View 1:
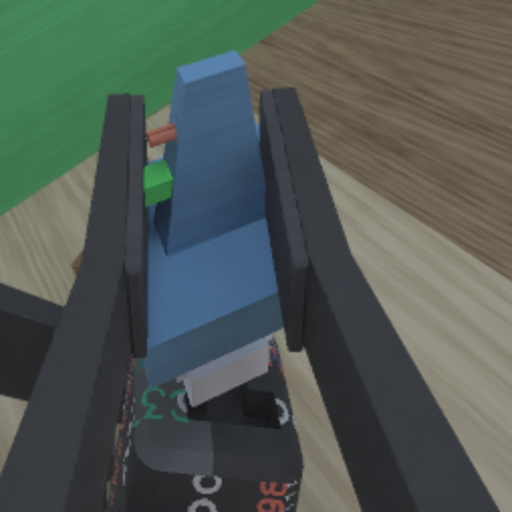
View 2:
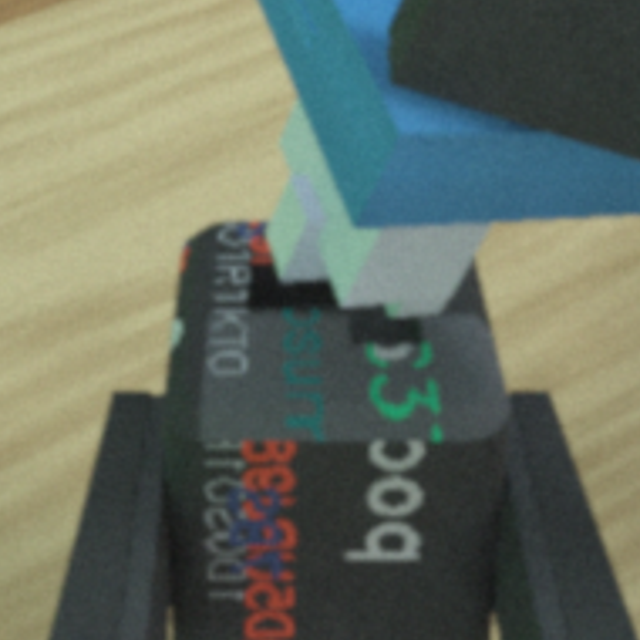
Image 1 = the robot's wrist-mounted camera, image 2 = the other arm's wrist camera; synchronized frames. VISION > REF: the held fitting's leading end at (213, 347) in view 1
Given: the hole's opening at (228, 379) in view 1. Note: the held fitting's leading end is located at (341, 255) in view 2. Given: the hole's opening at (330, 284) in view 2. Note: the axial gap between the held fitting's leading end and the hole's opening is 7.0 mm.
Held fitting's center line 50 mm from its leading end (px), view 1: (211, 159)
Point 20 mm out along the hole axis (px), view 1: (243, 284)
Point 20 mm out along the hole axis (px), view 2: (333, 120)
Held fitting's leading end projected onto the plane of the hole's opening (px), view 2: (340, 311)
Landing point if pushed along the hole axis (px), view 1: (208, 381)
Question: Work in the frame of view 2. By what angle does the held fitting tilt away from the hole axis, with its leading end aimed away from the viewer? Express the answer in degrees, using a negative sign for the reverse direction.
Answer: 10
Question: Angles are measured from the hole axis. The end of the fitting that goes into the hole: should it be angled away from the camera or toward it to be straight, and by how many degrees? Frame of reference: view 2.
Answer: Toward the camera, 10°
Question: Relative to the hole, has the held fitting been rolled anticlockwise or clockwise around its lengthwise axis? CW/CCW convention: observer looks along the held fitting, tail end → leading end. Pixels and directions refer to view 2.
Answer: Anticlockwise
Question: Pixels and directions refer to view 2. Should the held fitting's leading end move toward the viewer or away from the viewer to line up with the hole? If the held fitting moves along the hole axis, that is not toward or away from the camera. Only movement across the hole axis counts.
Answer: Away
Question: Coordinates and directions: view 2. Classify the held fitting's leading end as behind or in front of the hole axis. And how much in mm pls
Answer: In front, 4.1 mm
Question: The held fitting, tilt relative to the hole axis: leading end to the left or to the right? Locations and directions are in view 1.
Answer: Right
